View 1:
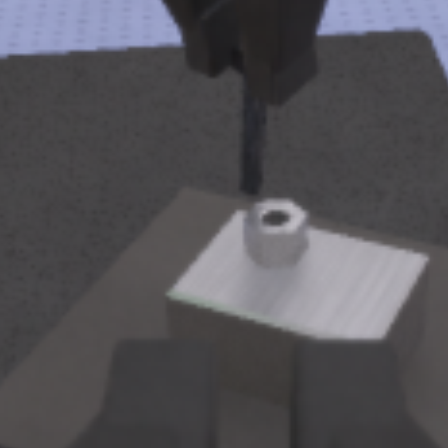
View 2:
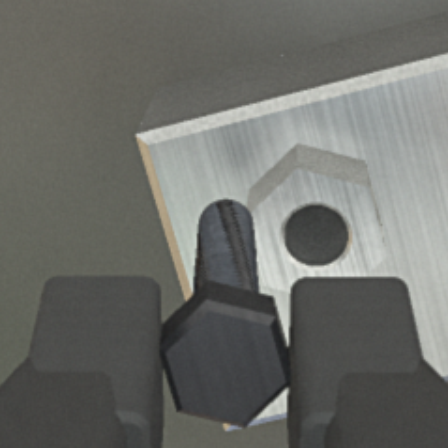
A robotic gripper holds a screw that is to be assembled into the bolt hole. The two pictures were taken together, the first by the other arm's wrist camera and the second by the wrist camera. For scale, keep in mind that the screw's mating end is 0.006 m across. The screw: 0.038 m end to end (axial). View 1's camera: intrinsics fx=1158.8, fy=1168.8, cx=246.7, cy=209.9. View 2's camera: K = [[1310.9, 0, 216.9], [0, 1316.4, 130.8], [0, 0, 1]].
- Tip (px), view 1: (251, 188)
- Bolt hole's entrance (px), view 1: (275, 216)
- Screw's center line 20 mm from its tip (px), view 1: (253, 117)
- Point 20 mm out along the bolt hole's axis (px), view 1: (272, 144)
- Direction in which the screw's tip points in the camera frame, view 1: [-0.03, 0.82, 0.57]
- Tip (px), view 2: (226, 225)
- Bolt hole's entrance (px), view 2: (315, 237)
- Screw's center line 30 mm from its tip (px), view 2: (225, 329)
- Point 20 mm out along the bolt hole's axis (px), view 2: (317, 309)
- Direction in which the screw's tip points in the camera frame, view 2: [0.01, -0.21, 0.98]
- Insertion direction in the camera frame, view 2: [0.06, -0.25, 0.97]
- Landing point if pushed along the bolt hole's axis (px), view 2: (227, 215)
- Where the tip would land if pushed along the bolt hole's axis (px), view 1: (251, 199)
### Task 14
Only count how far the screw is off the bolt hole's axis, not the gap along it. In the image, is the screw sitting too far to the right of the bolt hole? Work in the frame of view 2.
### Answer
No
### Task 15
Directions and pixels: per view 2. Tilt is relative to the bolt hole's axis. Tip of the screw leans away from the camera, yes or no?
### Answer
Yes
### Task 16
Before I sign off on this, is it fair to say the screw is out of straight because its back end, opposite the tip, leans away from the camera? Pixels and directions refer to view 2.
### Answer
No
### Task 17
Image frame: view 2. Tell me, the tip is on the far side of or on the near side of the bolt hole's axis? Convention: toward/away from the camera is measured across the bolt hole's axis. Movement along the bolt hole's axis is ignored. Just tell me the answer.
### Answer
Near side
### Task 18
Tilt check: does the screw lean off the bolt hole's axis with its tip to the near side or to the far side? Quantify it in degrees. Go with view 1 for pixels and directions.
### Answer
0°
